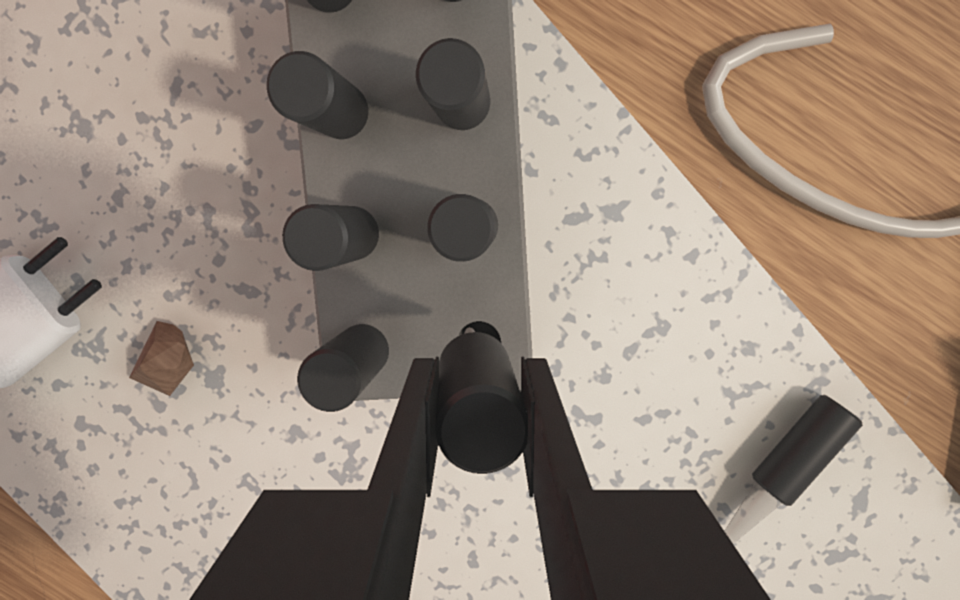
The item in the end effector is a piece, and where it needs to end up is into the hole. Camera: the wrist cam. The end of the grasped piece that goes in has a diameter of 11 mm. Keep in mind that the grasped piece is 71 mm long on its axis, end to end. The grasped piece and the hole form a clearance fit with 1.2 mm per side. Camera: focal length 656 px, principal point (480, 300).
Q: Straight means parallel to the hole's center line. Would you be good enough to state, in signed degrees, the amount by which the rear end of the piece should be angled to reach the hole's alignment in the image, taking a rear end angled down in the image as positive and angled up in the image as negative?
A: -4°
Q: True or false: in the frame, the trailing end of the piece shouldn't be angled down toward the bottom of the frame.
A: True
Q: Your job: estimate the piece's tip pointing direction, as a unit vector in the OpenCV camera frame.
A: [-0.05, -0.19, 0.98]
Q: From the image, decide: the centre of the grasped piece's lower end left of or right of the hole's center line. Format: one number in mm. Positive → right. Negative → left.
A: -1.7
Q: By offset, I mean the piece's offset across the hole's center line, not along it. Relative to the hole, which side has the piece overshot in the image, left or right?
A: Left
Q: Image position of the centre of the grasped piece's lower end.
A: (469, 331)
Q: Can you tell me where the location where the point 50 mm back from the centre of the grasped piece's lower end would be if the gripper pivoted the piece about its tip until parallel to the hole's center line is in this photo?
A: (453, 375)
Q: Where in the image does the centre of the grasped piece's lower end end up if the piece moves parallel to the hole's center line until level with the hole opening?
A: (473, 321)
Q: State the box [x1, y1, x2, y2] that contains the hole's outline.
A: [457, 321, 501, 364]
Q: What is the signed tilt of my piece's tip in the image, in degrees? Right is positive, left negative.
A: -6°
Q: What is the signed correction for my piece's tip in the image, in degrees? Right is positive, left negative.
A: 6°
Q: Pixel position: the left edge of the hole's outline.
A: (456, 342)
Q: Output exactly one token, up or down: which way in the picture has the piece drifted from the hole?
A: up
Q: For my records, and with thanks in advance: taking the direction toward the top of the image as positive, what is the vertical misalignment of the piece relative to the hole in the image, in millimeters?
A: +6.6 mm
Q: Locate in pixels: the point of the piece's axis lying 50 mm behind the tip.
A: (477, 390)
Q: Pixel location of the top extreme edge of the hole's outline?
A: (479, 321)
